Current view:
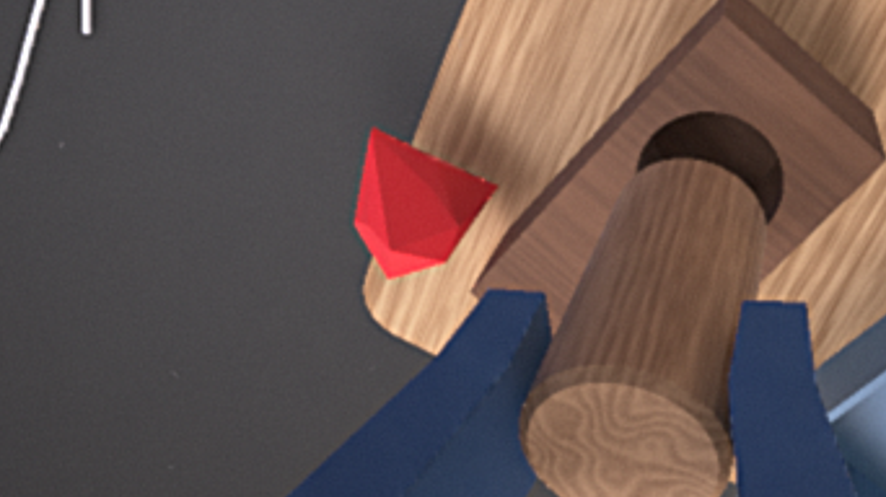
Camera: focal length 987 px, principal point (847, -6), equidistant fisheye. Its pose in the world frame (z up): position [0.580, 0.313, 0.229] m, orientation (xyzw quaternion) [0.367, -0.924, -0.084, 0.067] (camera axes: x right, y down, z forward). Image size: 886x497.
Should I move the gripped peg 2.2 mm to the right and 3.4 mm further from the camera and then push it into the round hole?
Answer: No. That move goes the wrong way. Tilt the gripped peg's back end 2.7° to the right and 4.0° nearer to the camera, pivoting on its tip. Shift the gripped peg 2.2 mm to the right and 3.4 mm nearer to the camera. Then slide it straight in.

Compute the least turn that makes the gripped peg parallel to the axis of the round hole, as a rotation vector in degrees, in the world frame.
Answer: [5, 0, 0]

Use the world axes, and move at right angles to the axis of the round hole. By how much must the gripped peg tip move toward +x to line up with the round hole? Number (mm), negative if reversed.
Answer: -0.1

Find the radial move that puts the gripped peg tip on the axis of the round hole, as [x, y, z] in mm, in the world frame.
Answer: [-0.1, -4.0, 0.0]

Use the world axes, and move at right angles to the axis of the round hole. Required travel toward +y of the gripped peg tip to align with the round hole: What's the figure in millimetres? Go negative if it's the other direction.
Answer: -4.0

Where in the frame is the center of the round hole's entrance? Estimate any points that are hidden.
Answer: (709, 181)

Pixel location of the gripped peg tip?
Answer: (690, 224)

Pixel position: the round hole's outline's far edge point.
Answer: (697, 246)

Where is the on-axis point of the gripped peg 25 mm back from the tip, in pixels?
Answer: (670, 290)

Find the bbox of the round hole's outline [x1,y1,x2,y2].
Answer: [635, 111, 783, 248]

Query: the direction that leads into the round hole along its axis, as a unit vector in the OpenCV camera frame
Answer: [-0.06, -0.20, 0.98]

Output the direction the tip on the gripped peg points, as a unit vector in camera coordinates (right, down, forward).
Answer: [0.00, -0.26, 0.97]

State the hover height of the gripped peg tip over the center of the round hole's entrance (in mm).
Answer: 15.7

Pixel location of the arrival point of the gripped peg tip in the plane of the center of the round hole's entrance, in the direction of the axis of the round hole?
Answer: (696, 194)
